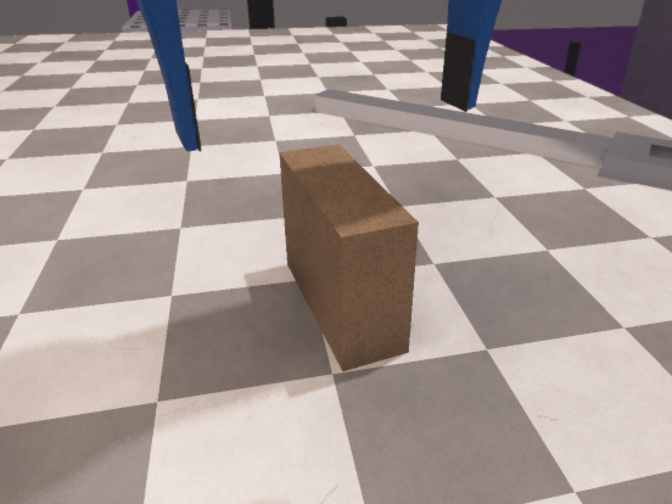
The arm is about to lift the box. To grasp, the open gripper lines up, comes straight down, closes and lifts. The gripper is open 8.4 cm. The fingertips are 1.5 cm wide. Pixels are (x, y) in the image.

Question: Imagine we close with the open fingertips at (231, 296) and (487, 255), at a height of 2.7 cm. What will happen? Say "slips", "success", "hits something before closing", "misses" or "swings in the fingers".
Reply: success
